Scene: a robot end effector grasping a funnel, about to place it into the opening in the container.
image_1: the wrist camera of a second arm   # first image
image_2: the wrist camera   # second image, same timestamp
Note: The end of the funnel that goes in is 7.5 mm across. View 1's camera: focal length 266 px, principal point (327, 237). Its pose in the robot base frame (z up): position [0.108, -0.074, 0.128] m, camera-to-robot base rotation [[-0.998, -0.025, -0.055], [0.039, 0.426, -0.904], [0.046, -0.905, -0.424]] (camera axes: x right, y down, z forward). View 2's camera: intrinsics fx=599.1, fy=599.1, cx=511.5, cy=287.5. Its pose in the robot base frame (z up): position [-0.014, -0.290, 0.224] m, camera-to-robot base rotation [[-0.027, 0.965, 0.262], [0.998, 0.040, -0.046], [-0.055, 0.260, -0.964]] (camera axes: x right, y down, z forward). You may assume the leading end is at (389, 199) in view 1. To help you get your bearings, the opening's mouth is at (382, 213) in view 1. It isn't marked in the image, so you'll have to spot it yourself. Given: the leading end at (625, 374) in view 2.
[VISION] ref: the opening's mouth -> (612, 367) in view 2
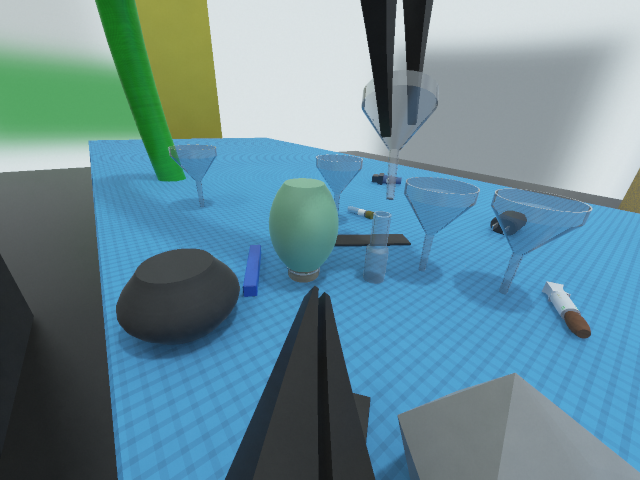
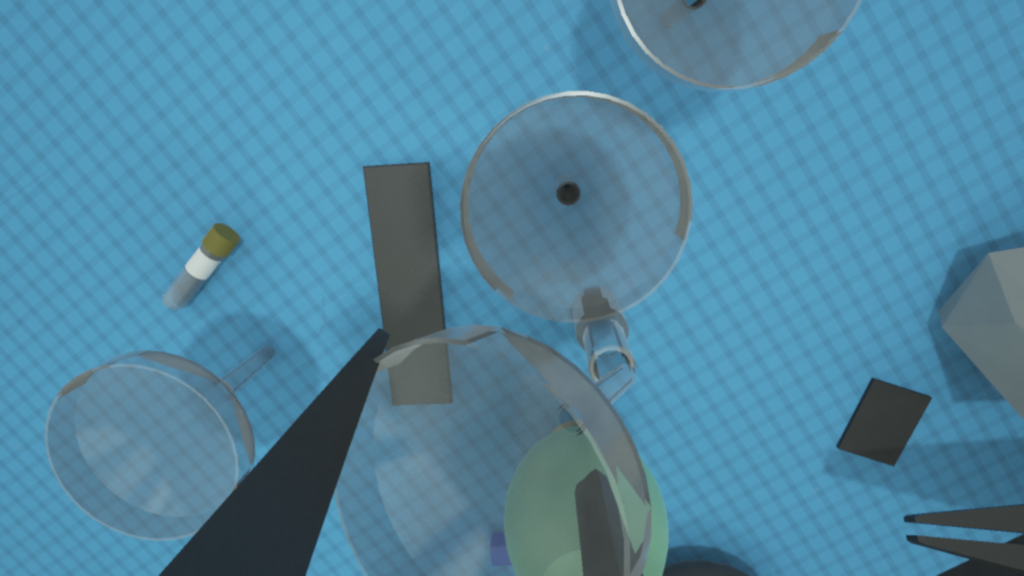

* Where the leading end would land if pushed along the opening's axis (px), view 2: (620, 357)
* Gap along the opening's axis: 12.6 mm
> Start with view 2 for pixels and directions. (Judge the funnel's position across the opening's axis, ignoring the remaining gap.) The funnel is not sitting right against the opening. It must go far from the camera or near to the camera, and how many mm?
Far from the camera, by 2.4 mm.
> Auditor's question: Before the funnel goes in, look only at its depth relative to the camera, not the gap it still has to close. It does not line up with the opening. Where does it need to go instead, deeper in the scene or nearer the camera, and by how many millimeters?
Deeper in the scene, 2.4 mm
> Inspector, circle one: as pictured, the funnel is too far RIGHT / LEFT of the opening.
Right
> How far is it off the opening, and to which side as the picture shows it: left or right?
3.1 mm to the right
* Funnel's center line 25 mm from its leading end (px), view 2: (591, 403)
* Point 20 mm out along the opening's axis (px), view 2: (620, 397)
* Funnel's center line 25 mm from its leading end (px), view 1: (392, 166)
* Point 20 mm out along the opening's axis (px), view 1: (386, 188)
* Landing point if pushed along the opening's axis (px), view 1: (387, 214)
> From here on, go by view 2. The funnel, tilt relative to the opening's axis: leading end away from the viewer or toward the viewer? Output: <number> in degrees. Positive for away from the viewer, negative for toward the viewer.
+14
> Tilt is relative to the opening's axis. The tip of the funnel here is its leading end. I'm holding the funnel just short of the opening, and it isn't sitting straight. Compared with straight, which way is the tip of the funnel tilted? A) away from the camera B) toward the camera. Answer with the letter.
A
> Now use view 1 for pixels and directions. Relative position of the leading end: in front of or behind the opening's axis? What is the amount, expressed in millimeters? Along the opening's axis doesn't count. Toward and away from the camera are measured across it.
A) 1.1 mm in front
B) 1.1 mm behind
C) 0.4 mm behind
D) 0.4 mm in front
A
